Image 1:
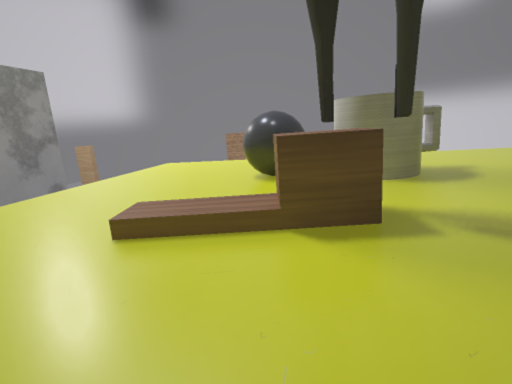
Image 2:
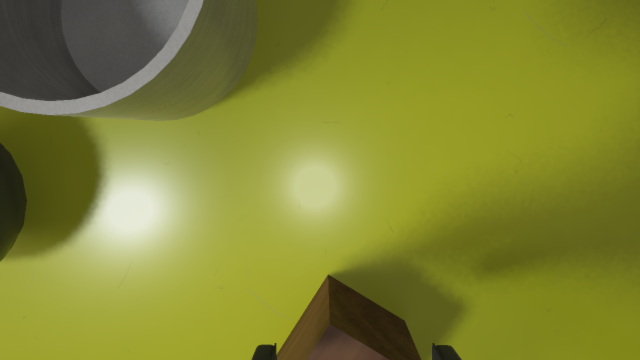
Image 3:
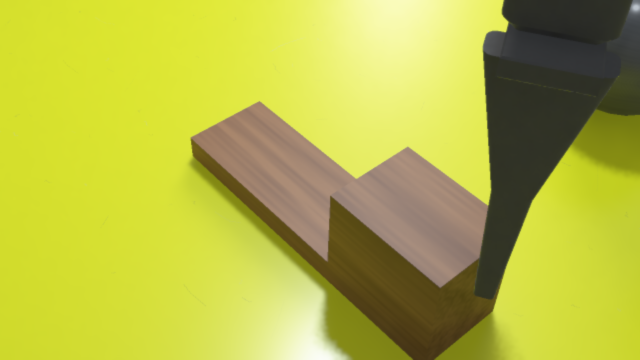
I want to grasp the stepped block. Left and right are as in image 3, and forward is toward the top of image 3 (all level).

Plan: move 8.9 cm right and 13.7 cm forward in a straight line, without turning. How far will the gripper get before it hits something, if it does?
About 10.7 cm
